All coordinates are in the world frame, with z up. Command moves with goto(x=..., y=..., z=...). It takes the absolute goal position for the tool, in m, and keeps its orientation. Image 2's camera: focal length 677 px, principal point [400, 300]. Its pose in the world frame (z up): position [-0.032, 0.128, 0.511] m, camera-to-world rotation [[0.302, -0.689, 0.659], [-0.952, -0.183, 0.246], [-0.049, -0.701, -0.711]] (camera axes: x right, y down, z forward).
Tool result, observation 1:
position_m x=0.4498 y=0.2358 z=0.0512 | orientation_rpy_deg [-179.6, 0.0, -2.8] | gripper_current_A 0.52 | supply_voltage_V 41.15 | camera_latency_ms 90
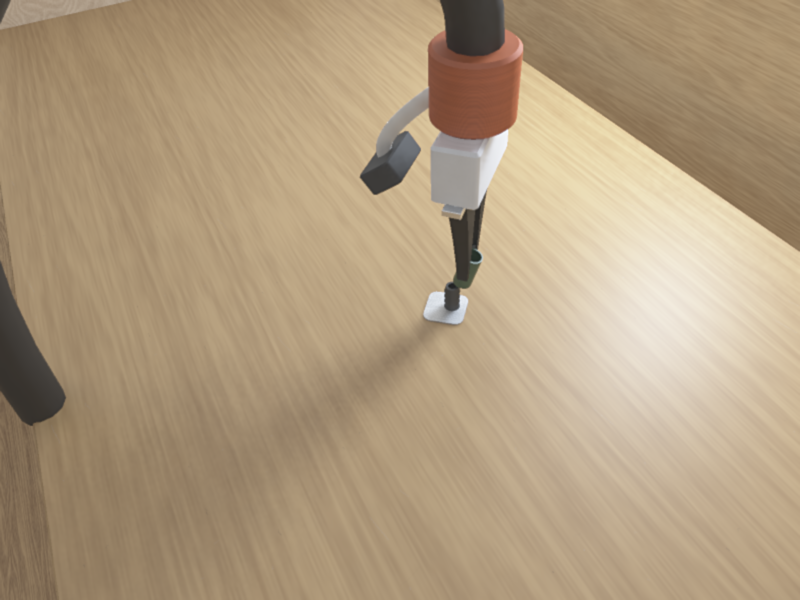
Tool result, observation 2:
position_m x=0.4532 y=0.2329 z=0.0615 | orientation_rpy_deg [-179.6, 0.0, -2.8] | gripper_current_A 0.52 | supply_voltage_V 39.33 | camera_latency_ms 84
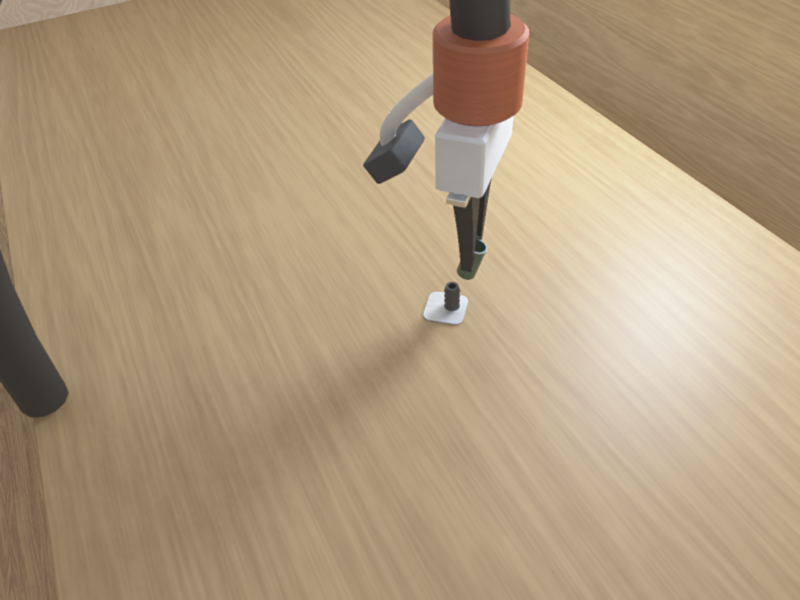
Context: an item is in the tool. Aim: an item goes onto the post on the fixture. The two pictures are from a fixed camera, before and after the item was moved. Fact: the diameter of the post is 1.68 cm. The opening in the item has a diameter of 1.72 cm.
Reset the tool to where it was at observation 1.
goto(x=0.4498, y=0.2358, z=0.0512)
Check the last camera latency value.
84 ms
